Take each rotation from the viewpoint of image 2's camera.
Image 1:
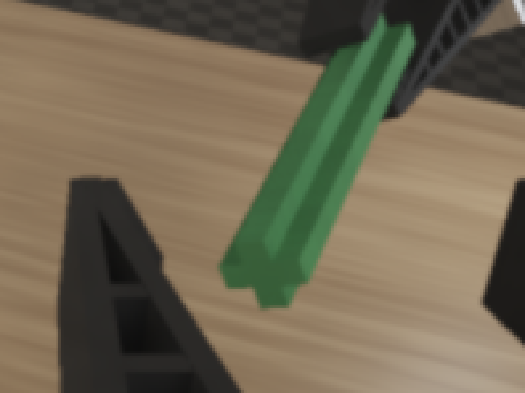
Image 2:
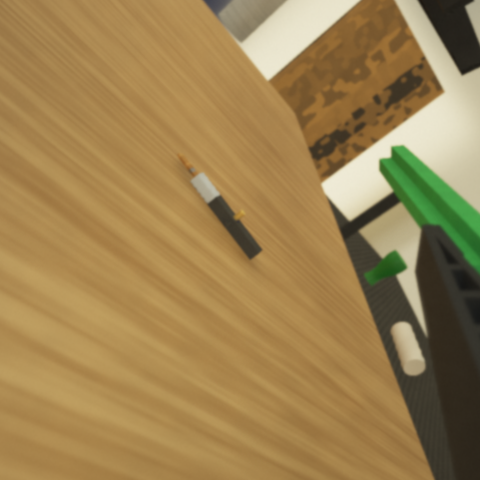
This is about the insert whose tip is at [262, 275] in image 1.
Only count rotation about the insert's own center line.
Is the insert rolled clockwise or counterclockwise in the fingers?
Counterclockwise
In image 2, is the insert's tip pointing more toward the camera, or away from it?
Away
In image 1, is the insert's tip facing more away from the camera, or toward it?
Toward
